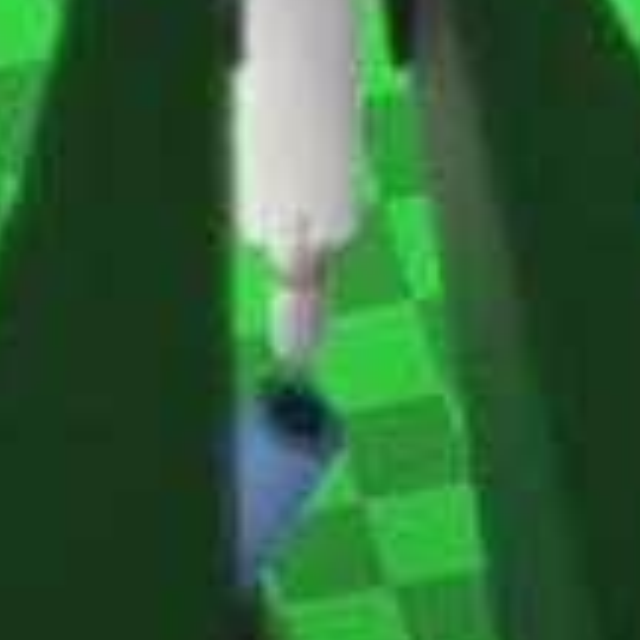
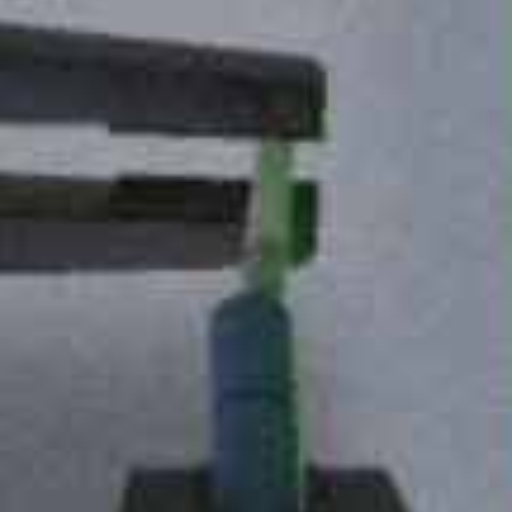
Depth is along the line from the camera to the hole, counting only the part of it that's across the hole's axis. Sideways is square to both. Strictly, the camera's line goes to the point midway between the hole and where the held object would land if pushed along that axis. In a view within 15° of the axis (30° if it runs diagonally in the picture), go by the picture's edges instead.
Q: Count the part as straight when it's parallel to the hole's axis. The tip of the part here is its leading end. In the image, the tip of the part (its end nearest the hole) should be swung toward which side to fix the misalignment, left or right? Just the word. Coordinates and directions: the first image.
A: left

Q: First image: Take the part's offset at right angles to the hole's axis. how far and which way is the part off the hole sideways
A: 2.5 mm left

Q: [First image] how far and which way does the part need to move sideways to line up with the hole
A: 2.5 mm right

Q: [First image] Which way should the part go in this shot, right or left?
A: It should go right.
